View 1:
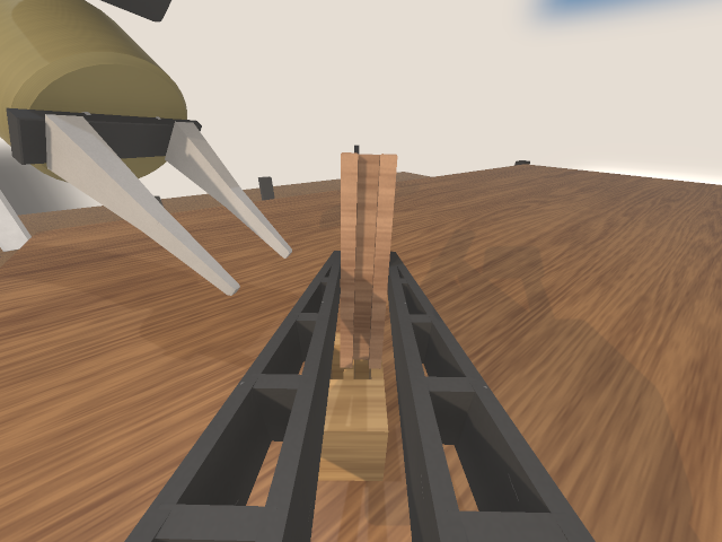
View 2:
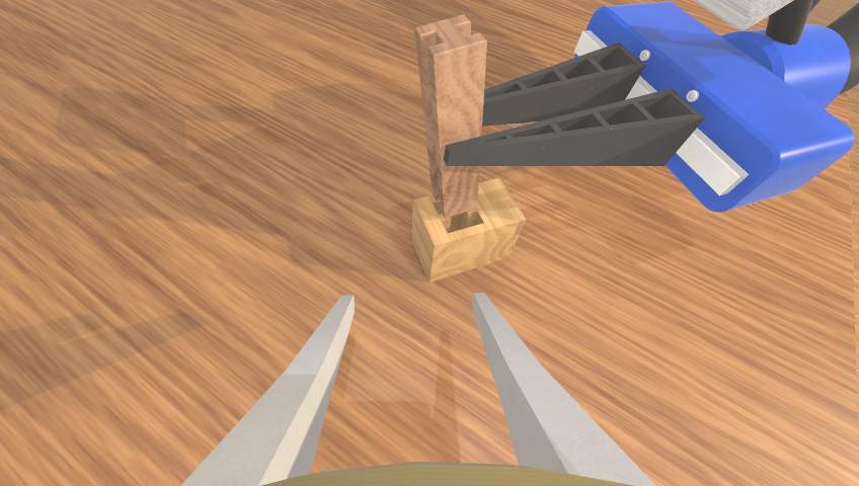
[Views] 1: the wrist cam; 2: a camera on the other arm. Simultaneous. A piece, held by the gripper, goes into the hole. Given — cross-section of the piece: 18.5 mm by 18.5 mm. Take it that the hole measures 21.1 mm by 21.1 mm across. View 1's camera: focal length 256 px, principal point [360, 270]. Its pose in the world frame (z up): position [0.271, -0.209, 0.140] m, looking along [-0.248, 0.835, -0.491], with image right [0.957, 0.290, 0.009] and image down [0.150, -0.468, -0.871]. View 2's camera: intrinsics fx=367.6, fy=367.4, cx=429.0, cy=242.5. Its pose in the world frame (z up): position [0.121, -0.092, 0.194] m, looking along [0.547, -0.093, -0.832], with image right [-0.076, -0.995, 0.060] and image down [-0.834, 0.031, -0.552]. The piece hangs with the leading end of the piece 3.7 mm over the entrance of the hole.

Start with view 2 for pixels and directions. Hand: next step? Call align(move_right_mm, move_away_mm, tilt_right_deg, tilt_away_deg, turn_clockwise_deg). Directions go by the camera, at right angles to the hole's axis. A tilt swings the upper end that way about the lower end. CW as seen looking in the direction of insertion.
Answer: align(3.2, -4.6, 7, 3, -1)
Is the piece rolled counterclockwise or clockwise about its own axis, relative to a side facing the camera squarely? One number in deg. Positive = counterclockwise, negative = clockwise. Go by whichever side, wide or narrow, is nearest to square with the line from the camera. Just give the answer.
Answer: 21
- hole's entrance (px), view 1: [349, 360]
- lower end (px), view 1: [360, 355]
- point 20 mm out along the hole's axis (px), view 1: [348, 329]
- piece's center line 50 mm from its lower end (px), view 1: [364, 257]
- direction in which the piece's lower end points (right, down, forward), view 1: [-0.03, 0.93, 0.37]
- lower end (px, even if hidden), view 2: [454, 200]
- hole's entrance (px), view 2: [458, 213]
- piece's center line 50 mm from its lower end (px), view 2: [452, 126]
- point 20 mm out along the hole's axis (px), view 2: [463, 187]
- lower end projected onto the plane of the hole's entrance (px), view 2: [453, 205]
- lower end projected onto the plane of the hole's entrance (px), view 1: [360, 360]
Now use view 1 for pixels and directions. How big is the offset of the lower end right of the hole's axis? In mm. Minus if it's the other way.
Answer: 5.6
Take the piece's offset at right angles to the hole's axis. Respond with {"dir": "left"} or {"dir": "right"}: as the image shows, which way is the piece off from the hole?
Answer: {"dir": "right"}
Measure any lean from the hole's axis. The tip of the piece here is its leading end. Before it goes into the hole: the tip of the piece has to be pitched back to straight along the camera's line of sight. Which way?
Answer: Away from the lens
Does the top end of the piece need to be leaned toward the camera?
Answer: Yes
